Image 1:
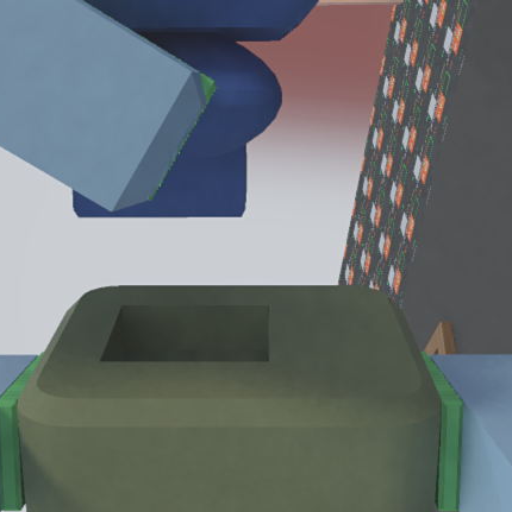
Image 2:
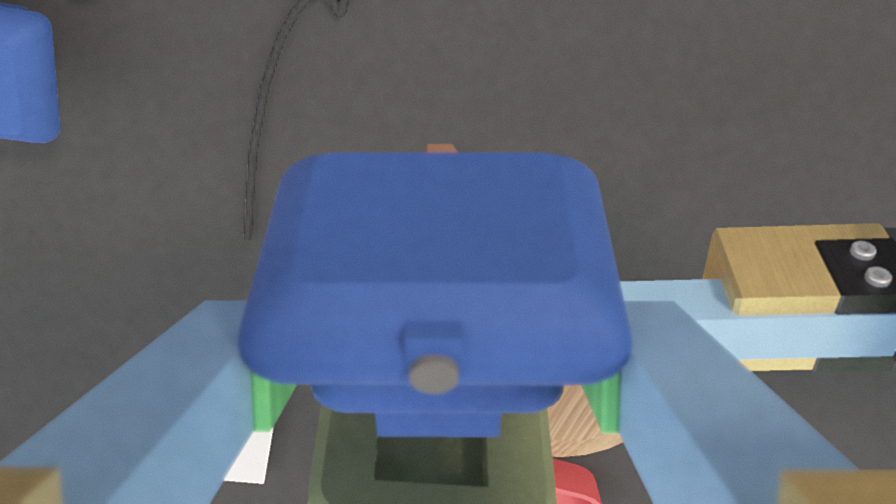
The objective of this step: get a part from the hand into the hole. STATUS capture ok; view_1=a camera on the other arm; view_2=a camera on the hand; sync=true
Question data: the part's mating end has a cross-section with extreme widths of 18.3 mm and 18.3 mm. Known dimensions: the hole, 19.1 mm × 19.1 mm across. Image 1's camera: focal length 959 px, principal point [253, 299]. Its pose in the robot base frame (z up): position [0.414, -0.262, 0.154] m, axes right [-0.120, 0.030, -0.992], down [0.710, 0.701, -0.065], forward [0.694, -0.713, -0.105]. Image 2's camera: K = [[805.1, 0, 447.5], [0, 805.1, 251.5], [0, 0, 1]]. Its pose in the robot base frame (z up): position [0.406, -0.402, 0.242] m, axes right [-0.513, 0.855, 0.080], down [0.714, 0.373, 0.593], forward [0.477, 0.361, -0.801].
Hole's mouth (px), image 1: [190, 331]
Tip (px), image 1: [167, 207]
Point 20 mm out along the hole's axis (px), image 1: [187, 167]
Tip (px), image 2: [439, 391]
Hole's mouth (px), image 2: [432, 435]
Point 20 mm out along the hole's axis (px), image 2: [443, 360]
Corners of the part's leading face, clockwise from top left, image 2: [388, 349], [492, 349], [496, 436], [381, 436]
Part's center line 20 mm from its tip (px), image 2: [437, 302]
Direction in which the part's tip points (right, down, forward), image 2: [0.01, 0.75, 0.66]
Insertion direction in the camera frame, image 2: [-0.10, 0.74, 0.66]
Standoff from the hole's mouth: 0.0153 m
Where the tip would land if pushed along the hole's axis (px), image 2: [431, 447]
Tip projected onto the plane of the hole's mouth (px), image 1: [170, 330]
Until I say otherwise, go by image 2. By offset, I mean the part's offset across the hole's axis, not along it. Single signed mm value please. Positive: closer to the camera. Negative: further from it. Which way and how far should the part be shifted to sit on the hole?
-2.4
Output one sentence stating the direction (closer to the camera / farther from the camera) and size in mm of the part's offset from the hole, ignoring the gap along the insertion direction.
The part is 2.4 mm closer to the camera.
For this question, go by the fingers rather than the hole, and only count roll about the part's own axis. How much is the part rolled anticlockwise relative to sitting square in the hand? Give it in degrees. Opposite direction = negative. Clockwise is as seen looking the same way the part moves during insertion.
0
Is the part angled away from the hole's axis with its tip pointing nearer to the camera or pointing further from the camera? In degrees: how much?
Further, 1°
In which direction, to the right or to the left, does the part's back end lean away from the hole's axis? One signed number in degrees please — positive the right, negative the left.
-6
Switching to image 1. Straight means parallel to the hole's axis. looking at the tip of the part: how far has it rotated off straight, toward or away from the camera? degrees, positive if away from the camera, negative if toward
-6°
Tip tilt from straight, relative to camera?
6° toward the camera.
